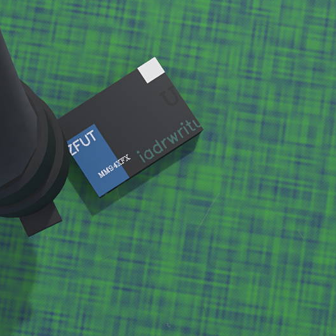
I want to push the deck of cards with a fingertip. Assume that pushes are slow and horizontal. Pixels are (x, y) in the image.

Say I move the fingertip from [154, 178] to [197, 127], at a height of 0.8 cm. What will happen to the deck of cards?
It slides, and turns counterclockwise by about 10° (seen from above).
